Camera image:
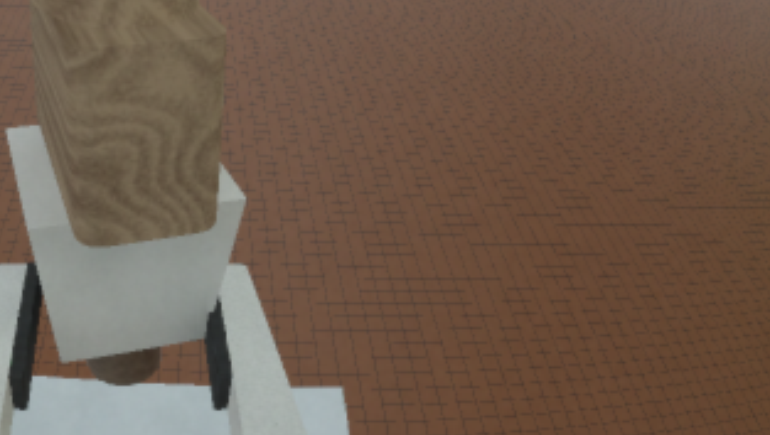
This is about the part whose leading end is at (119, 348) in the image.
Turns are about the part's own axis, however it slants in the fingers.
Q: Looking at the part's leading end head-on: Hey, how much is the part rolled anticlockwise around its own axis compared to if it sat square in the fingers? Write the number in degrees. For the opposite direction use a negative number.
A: -13
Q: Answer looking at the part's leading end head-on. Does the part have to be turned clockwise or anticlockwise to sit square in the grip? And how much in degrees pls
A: 13° anticlockwise
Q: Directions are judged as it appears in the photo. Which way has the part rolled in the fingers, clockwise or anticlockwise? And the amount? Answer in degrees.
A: 13° anticlockwise
